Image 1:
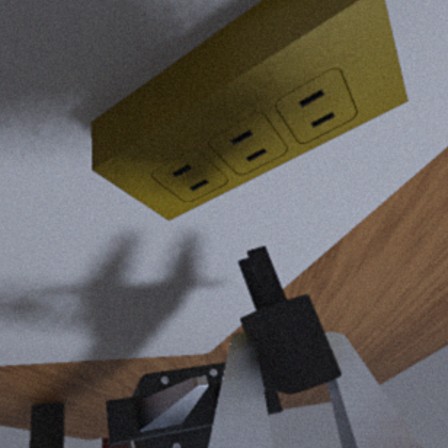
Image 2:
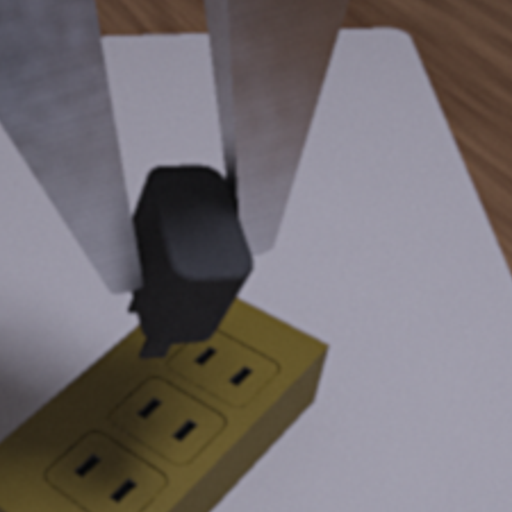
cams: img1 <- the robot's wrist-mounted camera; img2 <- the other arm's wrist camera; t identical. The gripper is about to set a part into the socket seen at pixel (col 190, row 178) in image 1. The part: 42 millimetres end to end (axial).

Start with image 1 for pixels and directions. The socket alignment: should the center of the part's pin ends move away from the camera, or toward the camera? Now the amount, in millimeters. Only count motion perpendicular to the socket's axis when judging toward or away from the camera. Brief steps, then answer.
Image 1: leading end at (250, 253), socket at (190, 178)
Image 2: leading end at (145, 333), socket at (105, 477)
Let g be the gap along the axis, d the offset away from image 1's camera, and s the offset to the right in image 1
s ≈ 15.1 mm
In image 1 it looks 28.2 mm out along the axis: 0.78 g + 0.62 d - 0.04 s = 28.2
In image 2 it looks 34.1 mm out along the axis: 0.57 g - 0.75 d + 0.33 s = 34.1
Solving: g = 42.3 mm, d = -6.7 mm
=> away, 6.7 mm
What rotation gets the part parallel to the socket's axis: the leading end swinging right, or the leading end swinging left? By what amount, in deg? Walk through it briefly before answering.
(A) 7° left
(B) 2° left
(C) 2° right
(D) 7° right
Leading end at (250, 253)
30 mm back along its center line: (285, 343)
If it were straight, that would be at (274, 343)
The difference has a component of 12.9 px right
At about 3.39 px/mm, that's 12.9 / 3.39 = 3.8 mm
Its tail end leans asin(3.8 / 30) = 7° that way, so its leading end points left
=> D
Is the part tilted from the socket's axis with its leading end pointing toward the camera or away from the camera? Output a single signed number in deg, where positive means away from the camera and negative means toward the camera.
-16
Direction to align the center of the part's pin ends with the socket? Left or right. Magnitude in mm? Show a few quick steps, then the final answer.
Leading end at (250, 253), socket at (190, 178)
Gap along the axis ≈ 42.1 mm
Pushed straight in, it lands at (225, 158)
Its miss has a component of 38.2 px right
Scale that way ≈ 2.53 px/mm
Offset = 38.2 / 2.53 = 15.1 mm
=> left, 15.1 mm
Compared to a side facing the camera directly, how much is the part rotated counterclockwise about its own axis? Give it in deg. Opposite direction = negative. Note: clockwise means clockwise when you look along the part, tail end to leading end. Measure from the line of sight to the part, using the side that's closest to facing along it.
-19
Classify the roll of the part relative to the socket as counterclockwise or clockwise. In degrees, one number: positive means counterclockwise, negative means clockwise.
-36
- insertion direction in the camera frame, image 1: [-0.13, -0.84, 0.53]
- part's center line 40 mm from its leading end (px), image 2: (197, 224)
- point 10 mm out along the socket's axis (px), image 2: (104, 456)
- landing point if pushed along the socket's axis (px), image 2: (143, 440)
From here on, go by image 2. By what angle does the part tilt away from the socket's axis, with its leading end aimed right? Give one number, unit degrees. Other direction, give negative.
-14
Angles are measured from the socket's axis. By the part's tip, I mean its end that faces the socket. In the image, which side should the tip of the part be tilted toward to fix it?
Right
